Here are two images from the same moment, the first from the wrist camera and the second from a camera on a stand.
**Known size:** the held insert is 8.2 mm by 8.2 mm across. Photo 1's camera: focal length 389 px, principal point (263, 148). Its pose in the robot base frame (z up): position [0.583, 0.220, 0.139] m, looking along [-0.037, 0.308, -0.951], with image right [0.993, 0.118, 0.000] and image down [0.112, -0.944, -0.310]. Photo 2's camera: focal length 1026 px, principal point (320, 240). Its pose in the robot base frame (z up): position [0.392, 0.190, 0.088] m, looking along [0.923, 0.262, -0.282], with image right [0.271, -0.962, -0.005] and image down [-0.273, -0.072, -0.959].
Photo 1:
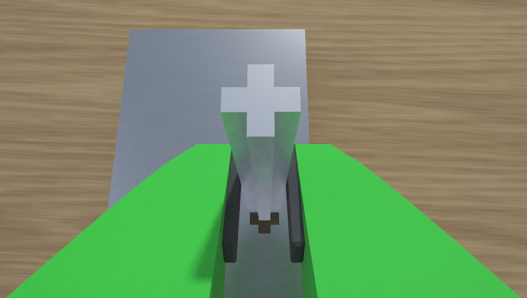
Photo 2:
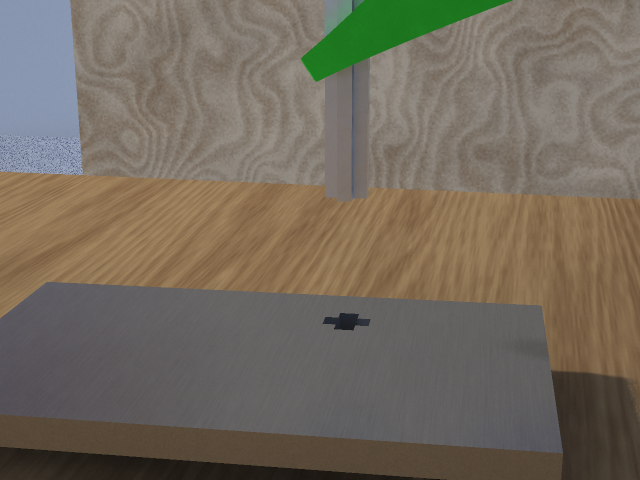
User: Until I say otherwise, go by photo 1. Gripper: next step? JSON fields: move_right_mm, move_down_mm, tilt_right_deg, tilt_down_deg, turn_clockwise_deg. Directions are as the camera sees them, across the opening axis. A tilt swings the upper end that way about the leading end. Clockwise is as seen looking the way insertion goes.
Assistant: {"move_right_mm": 0.0, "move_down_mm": 0.0, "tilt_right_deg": 1, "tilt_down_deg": 0, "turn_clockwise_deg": 0}
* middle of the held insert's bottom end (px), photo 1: (264, 204)
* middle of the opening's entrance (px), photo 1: (264, 218)
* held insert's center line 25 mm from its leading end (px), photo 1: (263, 181)
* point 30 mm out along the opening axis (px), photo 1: (264, 201)
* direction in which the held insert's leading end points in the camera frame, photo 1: [0.01, 0.31, 0.95]
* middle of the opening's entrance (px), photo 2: (346, 321)
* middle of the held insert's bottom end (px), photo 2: (347, 196)
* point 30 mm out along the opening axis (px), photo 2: (347, 177)
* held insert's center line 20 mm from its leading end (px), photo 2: (347, 94)
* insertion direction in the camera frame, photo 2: [0.00, 0.96, 0.28]
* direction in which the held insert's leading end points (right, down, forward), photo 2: [0.01, 0.96, 0.29]
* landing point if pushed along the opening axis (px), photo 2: (346, 321)
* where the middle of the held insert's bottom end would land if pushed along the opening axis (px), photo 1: (264, 218)
